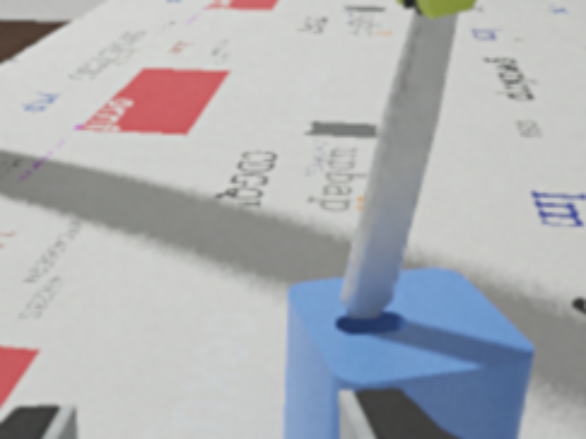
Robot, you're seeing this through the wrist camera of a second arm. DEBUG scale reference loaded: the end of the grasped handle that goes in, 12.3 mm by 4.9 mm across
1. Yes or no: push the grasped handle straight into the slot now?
No. Swing the grasped handle's top 8° left, pivoting on its lower end. Roll it 6° clockwise, as seen from its top. Shift the grasped handle 1.9 mm right. Then guide it straight in.
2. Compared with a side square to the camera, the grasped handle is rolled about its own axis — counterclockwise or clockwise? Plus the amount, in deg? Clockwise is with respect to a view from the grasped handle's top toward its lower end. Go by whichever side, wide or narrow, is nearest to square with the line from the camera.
counterclockwise, 33°
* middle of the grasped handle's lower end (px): (362, 314)
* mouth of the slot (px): (371, 322)
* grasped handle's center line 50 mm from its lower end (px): (415, 96)
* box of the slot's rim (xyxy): [334, 310, 407, 335]
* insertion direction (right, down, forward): [0.00, 0.90, 0.43]
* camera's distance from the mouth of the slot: 19.4 cm
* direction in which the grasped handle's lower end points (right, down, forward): [-0.14, 0.89, 0.43]
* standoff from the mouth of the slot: 1.6 mm
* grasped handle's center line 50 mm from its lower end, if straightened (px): (379, 94)
